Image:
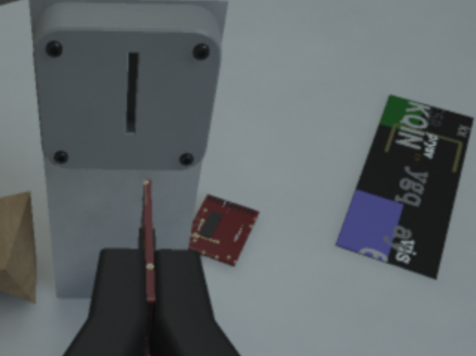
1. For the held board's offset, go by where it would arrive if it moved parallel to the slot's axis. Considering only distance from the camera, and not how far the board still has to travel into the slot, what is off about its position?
It is too far from the camera

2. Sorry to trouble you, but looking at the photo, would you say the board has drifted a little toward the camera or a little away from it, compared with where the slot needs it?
away

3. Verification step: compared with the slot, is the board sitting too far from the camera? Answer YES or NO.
YES

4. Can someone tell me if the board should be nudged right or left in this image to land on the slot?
It should be nudged left.

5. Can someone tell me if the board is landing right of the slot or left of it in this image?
It's landing right of it.

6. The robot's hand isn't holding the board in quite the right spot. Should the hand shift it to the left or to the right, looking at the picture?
It should shift it to the left.
